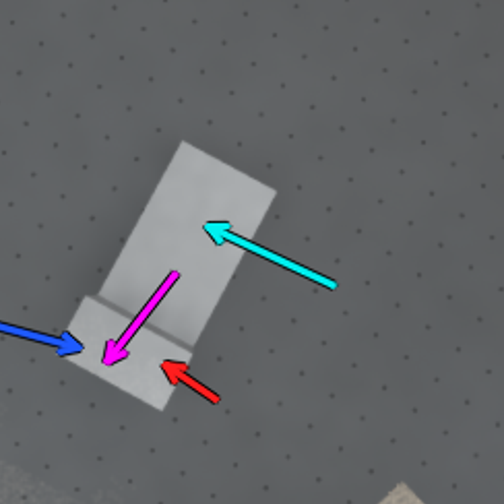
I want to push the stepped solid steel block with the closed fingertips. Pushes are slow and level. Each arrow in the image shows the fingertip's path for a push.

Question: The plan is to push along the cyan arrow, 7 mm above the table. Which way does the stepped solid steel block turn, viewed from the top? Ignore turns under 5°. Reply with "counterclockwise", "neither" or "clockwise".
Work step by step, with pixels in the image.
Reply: The push goes from (333, 285) to (208, 226).
In the image, it goes mostly left.
The center of mass is at (153, 304).
The push's line passes above the center of mass.
Pushing left, above the center of mass, turns it counterclockwise.
Answer: counterclockwise
